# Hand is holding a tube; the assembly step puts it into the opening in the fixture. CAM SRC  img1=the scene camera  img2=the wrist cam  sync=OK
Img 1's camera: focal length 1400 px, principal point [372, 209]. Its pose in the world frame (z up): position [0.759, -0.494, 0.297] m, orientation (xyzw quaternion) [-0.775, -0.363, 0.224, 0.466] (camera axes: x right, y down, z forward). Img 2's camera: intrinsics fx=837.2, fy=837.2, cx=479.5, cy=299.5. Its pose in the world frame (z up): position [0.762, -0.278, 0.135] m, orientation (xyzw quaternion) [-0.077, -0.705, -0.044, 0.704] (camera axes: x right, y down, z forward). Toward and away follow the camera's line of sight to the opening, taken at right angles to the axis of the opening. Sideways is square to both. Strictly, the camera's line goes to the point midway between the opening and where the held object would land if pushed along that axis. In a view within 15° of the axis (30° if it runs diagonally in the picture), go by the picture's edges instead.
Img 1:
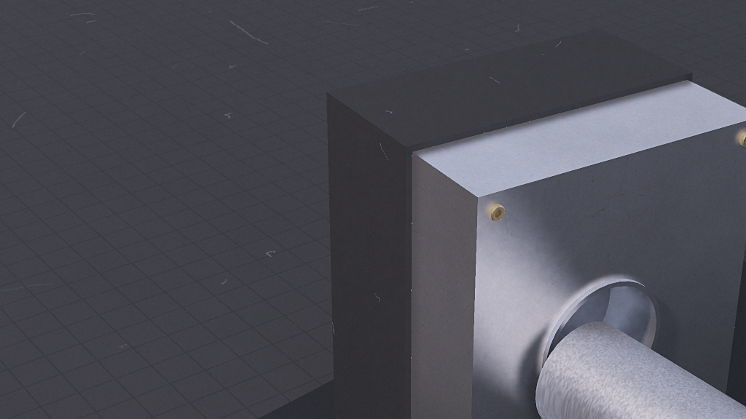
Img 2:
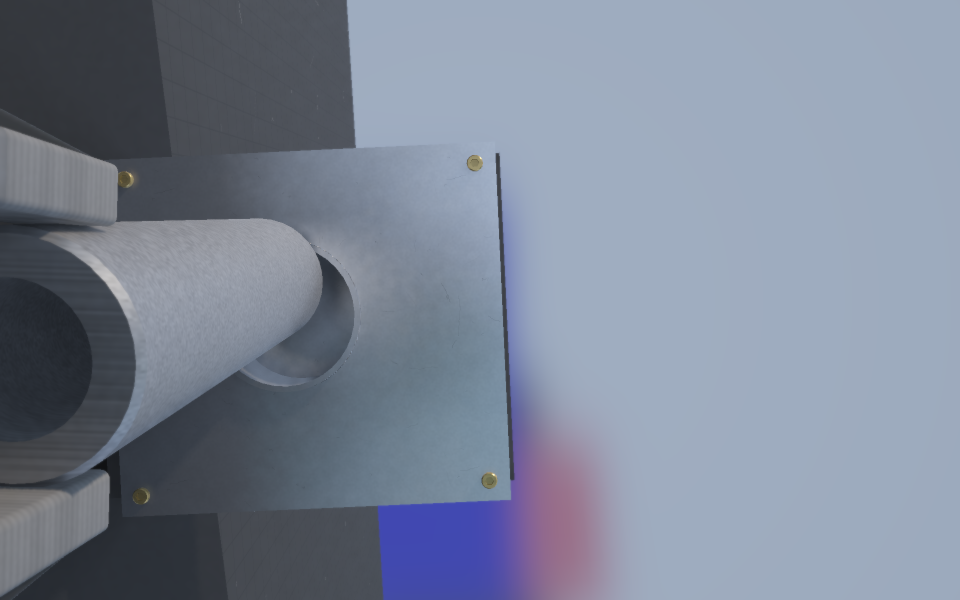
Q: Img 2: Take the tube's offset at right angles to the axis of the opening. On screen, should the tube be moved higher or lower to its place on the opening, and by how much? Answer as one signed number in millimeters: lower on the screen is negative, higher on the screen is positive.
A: -9.1 mm

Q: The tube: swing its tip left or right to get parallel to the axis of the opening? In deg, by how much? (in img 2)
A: 1° right

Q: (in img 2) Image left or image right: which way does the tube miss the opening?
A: Image left

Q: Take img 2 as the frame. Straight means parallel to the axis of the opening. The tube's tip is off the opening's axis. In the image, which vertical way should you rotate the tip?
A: Down

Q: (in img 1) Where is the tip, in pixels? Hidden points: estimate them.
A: [579, 374]

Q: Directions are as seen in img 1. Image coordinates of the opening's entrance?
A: [604, 346]

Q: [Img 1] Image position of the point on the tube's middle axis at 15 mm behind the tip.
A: [618, 400]

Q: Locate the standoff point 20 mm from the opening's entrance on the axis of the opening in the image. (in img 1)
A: [651, 381]

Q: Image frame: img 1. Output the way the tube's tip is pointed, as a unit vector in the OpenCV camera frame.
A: [-0.58, -0.37, 0.73]

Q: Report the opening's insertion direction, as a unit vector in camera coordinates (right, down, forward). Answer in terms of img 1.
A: [-0.51, -0.40, 0.77]

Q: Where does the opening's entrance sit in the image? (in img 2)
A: [283, 315]

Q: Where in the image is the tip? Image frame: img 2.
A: [260, 280]

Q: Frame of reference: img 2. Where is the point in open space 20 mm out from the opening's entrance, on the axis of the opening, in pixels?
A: [263, 318]

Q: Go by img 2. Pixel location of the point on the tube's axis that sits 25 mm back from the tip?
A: [232, 289]

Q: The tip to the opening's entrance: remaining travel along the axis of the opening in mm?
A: 1.6 mm

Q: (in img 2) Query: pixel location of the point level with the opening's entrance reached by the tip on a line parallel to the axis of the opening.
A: [262, 280]

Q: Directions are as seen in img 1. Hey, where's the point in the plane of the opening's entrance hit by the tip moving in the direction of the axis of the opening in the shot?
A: [576, 371]

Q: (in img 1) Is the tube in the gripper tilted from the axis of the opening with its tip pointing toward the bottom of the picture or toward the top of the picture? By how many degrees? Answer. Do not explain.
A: 4° down

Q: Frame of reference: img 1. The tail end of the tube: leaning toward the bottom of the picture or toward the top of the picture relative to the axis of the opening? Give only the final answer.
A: Up
